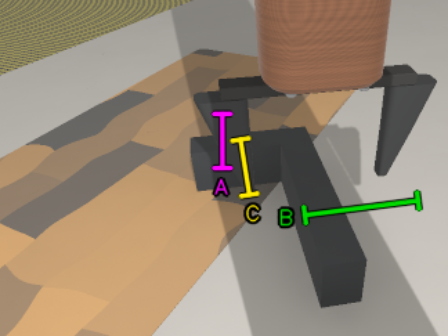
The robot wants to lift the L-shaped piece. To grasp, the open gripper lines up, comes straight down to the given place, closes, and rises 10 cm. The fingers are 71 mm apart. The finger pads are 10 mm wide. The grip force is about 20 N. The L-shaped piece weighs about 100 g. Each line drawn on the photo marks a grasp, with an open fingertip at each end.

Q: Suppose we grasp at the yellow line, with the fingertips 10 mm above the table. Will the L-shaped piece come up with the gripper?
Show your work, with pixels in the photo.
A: Open fingertips: [240, 139] and [249, 194]
Way in: clear.
The fingers overlap it by 18 mm from their tips.
Width at the pads: 20 mm
Once gripped, the pads press on it head-on.
Weight: about 100 g
Center of mass: [287, 188], 46 mm horizontally from the middle of where it's gripped
The pads can hold that.
Answer: Yes
